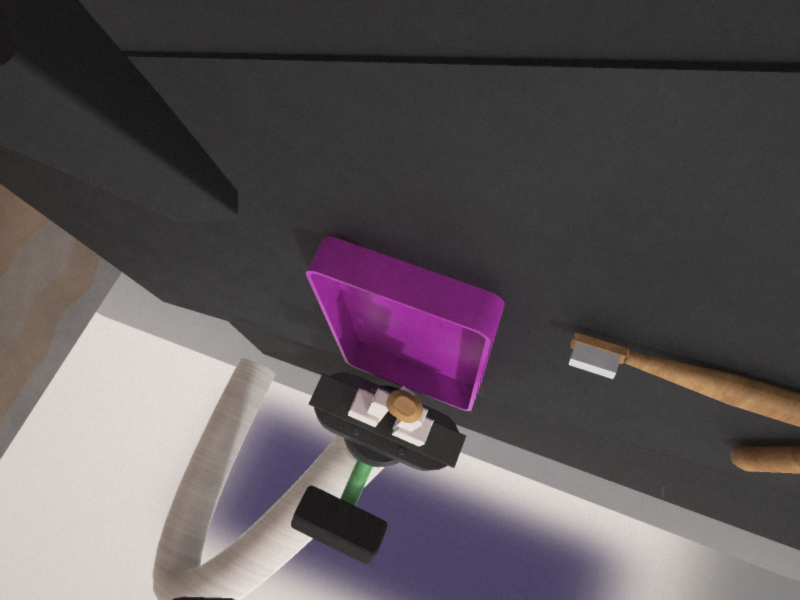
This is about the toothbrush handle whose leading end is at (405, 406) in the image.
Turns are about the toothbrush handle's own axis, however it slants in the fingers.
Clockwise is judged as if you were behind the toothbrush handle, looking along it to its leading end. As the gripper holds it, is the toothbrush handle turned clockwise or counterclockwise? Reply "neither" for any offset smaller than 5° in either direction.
Counterclockwise
